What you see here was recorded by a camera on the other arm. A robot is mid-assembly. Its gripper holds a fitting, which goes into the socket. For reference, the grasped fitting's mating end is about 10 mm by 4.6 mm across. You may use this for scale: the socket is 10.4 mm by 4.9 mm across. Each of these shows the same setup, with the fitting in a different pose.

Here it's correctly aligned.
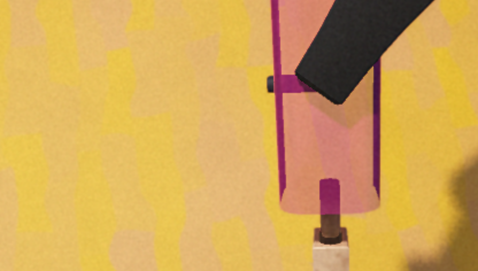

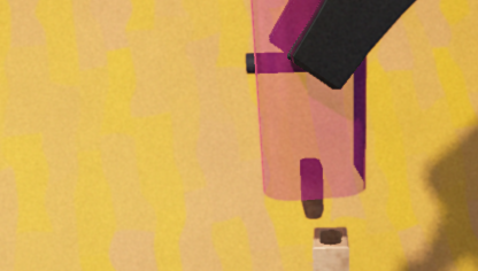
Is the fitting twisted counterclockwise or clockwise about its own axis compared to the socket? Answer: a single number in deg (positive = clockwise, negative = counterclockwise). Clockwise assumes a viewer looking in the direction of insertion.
-8
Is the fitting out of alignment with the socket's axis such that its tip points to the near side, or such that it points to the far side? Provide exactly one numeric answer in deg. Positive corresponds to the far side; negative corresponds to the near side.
6
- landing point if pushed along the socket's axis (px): (313, 236)

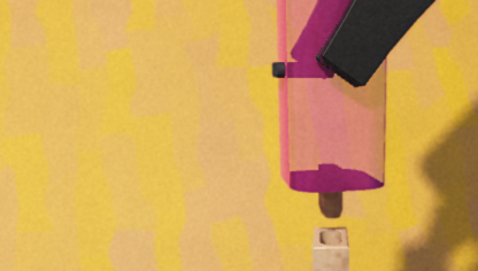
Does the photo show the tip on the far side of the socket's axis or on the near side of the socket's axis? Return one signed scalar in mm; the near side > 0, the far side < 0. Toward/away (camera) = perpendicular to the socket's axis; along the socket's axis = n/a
-6
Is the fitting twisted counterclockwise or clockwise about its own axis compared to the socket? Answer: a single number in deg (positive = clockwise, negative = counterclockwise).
-13
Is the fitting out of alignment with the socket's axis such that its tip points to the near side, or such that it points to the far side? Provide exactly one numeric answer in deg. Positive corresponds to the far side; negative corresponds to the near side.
-3
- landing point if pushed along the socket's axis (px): (330, 228)

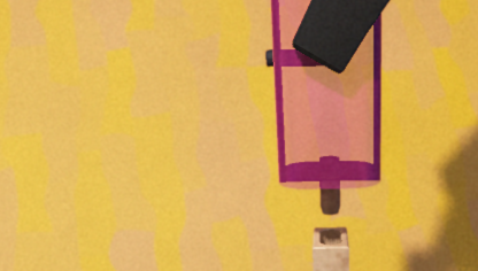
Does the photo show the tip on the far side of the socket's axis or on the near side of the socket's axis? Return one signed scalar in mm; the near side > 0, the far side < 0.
0
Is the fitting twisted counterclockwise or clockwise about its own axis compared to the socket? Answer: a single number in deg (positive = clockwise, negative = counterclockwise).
0
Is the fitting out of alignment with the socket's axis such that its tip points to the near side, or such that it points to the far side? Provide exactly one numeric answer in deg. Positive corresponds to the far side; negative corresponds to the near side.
0
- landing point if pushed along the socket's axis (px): (330, 236)

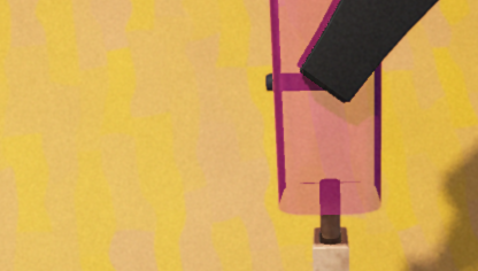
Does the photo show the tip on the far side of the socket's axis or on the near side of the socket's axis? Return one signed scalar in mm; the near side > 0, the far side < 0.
2
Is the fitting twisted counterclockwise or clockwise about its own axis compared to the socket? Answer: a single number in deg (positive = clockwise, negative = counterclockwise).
0
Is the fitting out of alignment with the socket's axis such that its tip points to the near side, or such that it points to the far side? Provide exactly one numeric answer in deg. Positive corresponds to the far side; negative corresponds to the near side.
0
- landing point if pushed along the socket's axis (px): (330, 239)

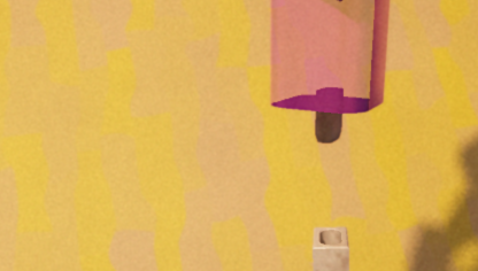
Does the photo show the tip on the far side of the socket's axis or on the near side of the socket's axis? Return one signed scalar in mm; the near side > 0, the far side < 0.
-5
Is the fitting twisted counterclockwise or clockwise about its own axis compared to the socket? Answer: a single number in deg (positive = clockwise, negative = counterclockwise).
18
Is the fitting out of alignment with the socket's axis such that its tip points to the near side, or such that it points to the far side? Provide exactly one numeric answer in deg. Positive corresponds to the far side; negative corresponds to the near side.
2
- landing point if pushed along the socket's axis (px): (330, 228)

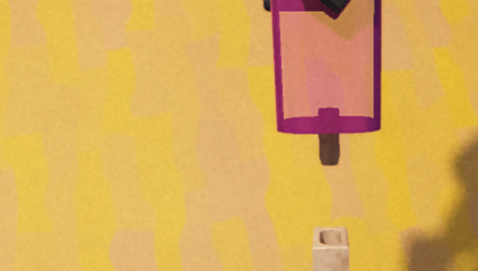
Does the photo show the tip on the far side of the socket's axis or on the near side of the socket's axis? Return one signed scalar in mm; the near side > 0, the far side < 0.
0
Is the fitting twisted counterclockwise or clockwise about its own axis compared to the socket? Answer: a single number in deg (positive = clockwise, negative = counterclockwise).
0
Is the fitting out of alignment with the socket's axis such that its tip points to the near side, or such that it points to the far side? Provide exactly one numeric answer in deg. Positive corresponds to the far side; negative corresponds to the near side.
0
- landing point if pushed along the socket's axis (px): (331, 236)

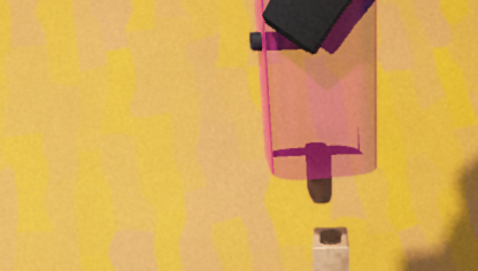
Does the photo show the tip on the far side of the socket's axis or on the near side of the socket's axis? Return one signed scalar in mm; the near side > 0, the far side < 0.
3
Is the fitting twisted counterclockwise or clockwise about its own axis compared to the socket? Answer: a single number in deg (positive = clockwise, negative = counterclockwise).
-12
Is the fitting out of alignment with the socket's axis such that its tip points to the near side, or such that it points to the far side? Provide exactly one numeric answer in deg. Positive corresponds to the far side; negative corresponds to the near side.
3
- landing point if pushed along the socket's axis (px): (320, 241)
